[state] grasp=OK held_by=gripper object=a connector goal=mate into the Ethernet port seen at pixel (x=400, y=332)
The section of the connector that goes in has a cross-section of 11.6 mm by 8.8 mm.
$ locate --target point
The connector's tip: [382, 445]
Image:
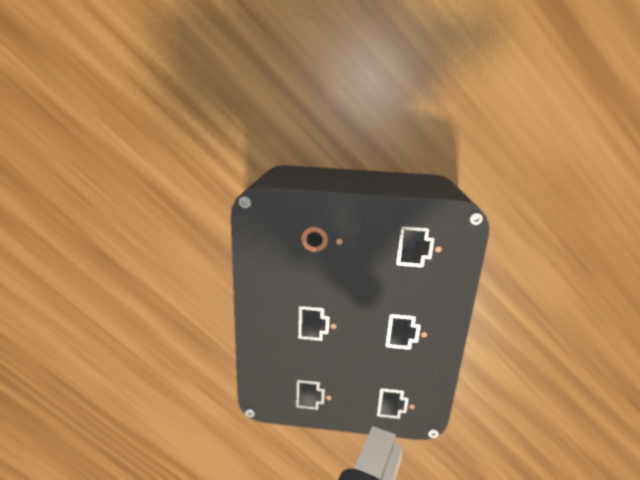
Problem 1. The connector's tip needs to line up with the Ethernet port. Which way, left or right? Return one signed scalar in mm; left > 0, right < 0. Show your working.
Tip at [382, 445], Ethernet port at [400, 332]
Gap along the axis ≈ 43.4 mm
Pushed straight in, it lands at [376, 350]
Its miss has a component of 25.8 px left
Scale that way ≈ 2.66 px/mm
Offset = 25.8 / 2.66 = 9.7 mm
=> -9.7
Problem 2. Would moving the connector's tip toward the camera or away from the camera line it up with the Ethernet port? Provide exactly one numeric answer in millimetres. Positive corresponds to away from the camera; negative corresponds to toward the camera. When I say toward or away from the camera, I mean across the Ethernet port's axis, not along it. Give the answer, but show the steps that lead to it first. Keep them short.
Tip at [382, 445], Ethernet port at [400, 332]
Gap along the axis ≈ 43.4 mm
Pushed straight in, it lands at [376, 350]
Its miss has a component of 16.3 px away from the camera
Scale that way ≈ 2.23 px/mm
Offset = 16.3 / 2.23 = 7.3 mm
=> -7.3
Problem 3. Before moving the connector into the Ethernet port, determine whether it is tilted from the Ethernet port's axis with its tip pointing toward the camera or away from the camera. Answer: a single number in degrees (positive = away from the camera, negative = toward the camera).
3
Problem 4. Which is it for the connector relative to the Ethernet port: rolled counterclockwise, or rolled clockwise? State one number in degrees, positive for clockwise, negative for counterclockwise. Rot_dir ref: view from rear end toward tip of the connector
-2
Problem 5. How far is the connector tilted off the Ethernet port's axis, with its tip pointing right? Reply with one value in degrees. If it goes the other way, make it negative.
19
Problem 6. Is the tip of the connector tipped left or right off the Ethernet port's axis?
right
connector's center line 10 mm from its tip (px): [371, 474]
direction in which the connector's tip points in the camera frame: [0.42, -0.32, 0.85]
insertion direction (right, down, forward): [0.09, -0.35, 0.93]
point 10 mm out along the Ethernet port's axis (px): [403, 348]
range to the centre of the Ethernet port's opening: 15.3 cm
